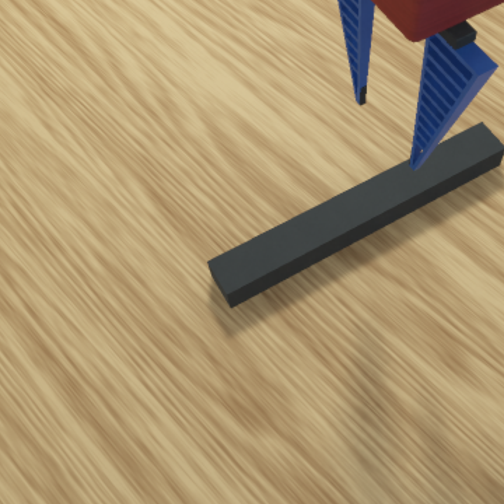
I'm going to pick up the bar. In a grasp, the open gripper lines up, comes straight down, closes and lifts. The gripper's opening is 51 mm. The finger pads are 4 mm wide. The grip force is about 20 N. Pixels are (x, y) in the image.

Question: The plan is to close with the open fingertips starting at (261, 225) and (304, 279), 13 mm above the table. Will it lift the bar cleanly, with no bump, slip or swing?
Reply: Yes.
